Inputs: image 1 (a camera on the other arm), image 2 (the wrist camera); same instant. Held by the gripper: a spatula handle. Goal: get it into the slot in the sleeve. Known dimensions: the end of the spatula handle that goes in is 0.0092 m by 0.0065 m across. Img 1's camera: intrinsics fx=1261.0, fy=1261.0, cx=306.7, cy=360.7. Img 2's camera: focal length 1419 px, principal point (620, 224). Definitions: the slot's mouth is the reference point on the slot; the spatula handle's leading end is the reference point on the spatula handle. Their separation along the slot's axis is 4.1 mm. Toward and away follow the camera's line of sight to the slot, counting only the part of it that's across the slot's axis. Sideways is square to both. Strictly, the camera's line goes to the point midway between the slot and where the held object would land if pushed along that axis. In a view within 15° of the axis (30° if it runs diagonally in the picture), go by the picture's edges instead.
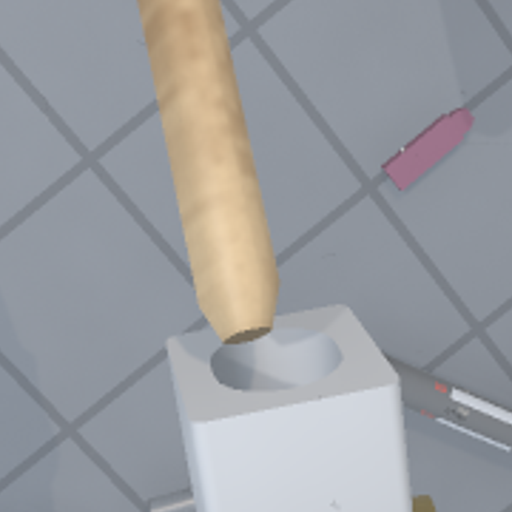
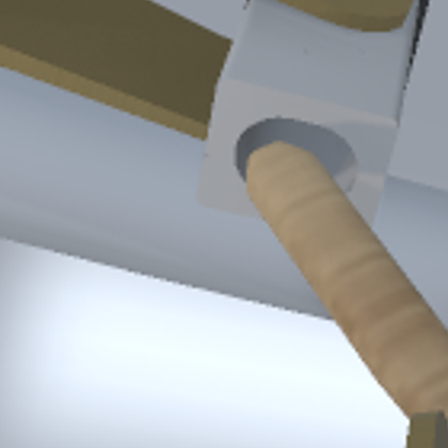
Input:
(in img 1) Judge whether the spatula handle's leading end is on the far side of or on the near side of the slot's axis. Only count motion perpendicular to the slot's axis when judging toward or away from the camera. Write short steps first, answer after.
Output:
Img 1: leading end at (247, 335), slot at (275, 358)
Img 2: leading end at (269, 157), slot at (296, 163)
Let g be the gap along the axis, d the offset away from img 1's camera, and s the offset to the right in img 1
s ≈ -2.3 mm
In img 1 it looks 2.4 mm out along the axis: 0.92 g + 0.39 d = 2.4
In img 2 it looks -3.2 mm across the axis (right is positive): 1.0 d - 0.09 s = -3.2
Solving: g = 4.1 mm, d = -3.4 mm
Final answer: Near side
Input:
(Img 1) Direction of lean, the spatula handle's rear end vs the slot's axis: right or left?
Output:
Left
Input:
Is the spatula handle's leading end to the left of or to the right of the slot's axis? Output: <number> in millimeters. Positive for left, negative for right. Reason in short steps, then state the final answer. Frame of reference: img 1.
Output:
Leading end at (247, 335), slot at (275, 358)
Gap along the axis ≈ 4.1 mm
Pushed straight in, it lands at (253, 376)
Its miss has a component of 24.0 px left
Scale that way ≈ 10.59 px/mm
Offset = 24.0 / 10.59 = 2.3 mm
Final answer: 2.3
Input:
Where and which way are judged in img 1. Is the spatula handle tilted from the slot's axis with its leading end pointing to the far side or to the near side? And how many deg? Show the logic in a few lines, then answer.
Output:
If it were straight, the spatula handle would be seen about 68° from end-on
It's seen about 102° from end-on
Its rear end leans 102 - 68 = 34° to the far side, so its leading end points to the near side
Final answer: Near side, 34 deg
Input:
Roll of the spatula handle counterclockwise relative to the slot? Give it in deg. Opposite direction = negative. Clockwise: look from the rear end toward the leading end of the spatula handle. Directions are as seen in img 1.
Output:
23
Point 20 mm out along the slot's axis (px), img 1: (246, 154)
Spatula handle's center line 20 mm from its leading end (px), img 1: (205, 133)
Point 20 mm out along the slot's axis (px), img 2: (270, 260)
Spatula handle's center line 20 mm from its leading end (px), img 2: (345, 263)
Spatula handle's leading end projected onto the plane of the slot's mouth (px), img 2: (274, 139)
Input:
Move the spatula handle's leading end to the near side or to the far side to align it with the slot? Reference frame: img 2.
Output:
Far side
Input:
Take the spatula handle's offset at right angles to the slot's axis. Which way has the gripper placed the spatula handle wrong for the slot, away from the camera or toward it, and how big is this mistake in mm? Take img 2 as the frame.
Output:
Toward the camera, 2.5 mm.
